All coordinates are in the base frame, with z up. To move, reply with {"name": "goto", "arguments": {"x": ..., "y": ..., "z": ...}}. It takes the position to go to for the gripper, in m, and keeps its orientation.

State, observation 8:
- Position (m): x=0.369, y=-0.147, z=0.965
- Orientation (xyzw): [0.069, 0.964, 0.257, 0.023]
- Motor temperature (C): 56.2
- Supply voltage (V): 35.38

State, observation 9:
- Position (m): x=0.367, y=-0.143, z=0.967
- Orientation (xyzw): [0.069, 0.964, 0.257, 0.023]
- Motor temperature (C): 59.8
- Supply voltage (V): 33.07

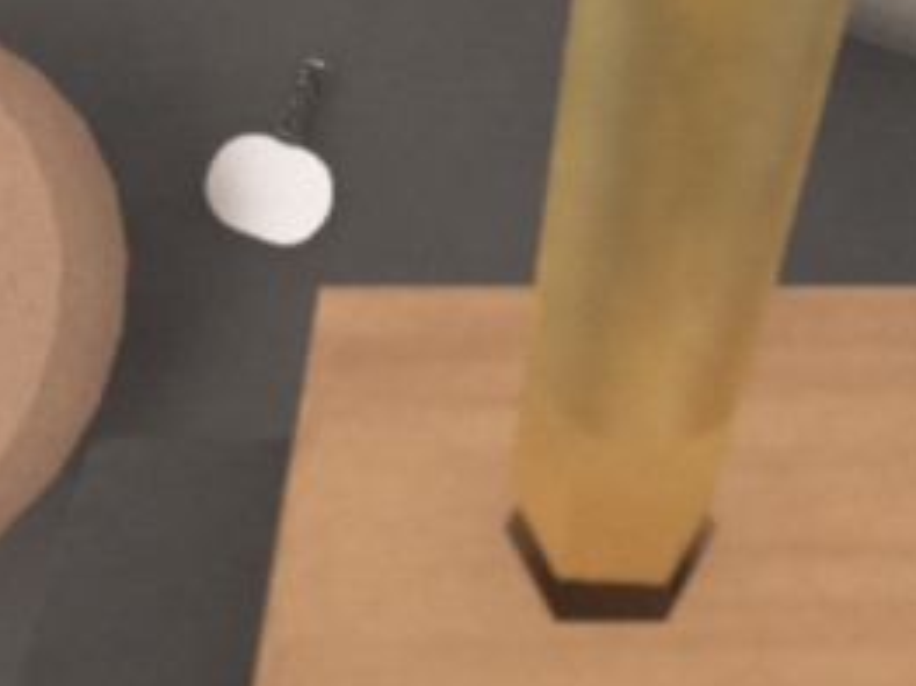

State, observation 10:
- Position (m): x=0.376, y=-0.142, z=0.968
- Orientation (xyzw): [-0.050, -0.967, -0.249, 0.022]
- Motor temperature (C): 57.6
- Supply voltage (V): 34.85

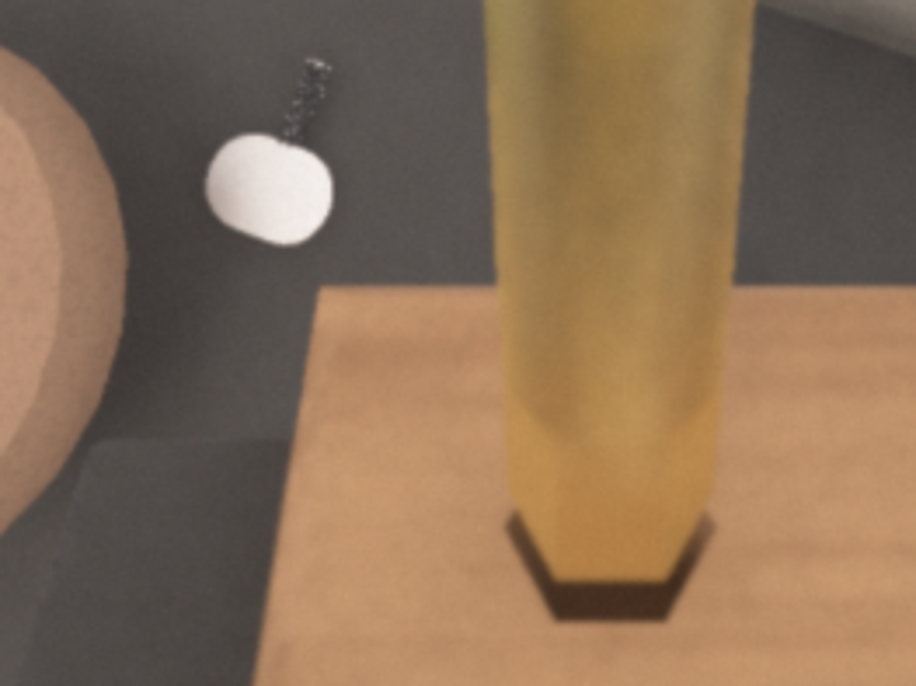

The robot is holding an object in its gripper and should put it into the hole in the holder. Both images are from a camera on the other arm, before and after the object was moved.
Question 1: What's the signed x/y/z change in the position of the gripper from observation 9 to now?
x=0.009, y=0.001, z=0.001

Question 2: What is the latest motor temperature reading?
57.6 C

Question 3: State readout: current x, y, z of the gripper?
x=0.376, y=-0.142, z=0.968
